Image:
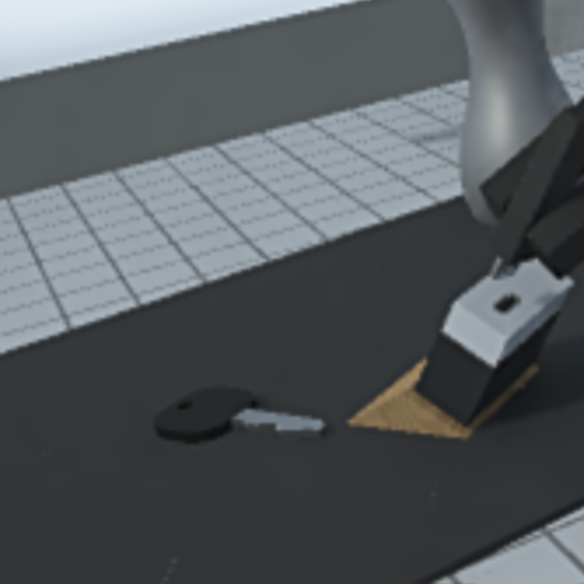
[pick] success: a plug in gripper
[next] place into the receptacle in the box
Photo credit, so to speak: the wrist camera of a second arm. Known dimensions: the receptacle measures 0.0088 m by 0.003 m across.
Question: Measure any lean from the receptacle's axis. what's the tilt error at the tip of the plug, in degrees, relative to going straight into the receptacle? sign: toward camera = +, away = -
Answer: +4.6°
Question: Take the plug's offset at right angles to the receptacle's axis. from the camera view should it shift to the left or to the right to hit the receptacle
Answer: to the right
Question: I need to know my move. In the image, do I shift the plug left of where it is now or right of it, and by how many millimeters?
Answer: Right of it, 4 mm
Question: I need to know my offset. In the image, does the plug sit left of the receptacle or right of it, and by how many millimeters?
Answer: Left of it, 4 mm
